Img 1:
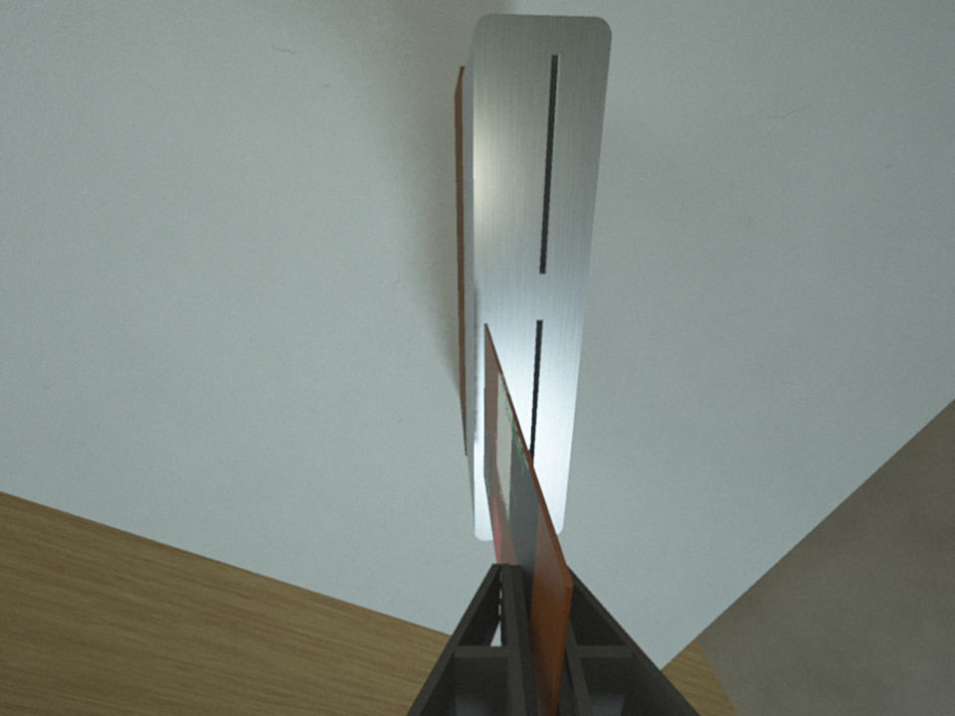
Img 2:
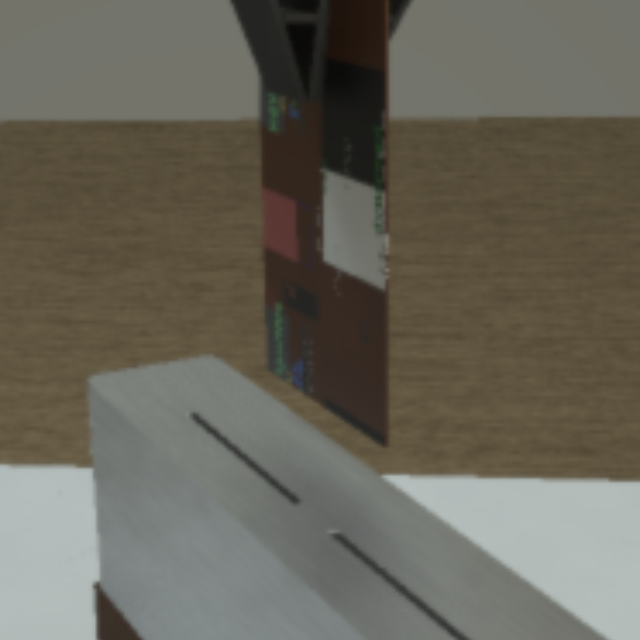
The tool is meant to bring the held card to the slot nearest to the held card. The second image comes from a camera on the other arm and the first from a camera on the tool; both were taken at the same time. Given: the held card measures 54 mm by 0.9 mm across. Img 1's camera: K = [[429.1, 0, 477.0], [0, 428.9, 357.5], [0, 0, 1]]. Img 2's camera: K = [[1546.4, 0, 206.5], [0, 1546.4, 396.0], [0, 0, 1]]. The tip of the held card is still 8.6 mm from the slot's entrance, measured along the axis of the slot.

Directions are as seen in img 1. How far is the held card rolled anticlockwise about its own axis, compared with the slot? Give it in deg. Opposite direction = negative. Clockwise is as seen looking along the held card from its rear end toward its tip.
0

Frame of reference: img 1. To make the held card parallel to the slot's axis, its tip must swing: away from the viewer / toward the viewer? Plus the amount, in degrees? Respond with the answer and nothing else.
away, 1°

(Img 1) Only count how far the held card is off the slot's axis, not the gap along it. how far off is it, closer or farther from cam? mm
closer, 8.3 mm

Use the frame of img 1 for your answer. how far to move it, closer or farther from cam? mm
farther, 8.3 mm

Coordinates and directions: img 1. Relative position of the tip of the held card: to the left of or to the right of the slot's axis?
left
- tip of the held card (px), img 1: (484, 404)
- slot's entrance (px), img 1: (535, 397)
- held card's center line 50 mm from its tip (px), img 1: (509, 524)
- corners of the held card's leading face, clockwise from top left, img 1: (484, 327), (487, 327), (485, 470), (483, 470)
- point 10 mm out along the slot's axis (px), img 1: (541, 412)
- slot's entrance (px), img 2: (240, 454)
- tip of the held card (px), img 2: (323, 406)
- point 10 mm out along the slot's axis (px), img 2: (239, 410)
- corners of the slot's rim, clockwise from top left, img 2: (188, 414), (195, 412), (301, 500), (293, 502)
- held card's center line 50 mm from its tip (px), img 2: (320, 172)
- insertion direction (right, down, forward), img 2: [0.03, 0.94, 0.35]
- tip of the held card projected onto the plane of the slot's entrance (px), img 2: (323, 444)
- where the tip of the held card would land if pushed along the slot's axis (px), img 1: (482, 391)

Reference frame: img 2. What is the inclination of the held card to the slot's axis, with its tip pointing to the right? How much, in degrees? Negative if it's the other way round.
0
